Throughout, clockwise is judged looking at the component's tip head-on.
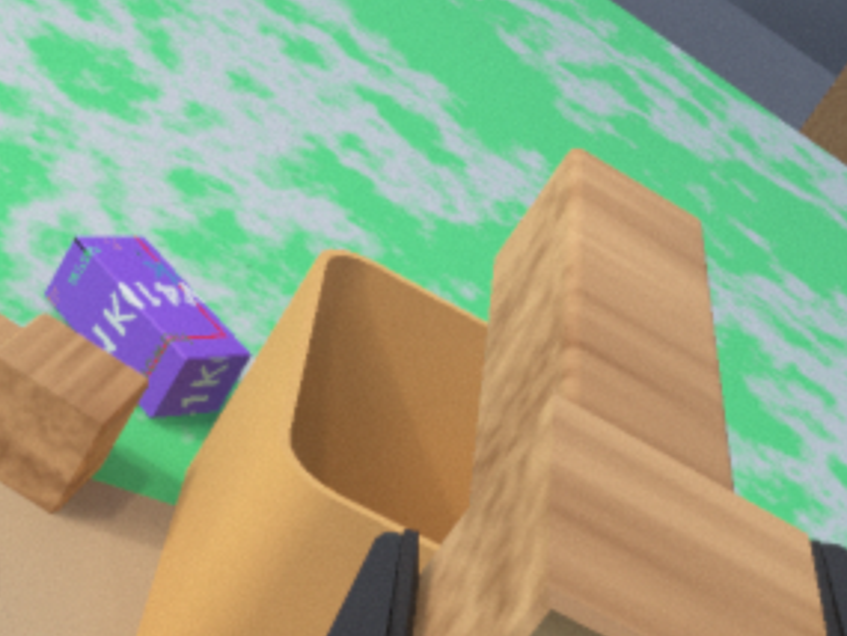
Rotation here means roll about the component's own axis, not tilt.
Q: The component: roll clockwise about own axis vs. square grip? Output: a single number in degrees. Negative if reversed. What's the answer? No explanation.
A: -31
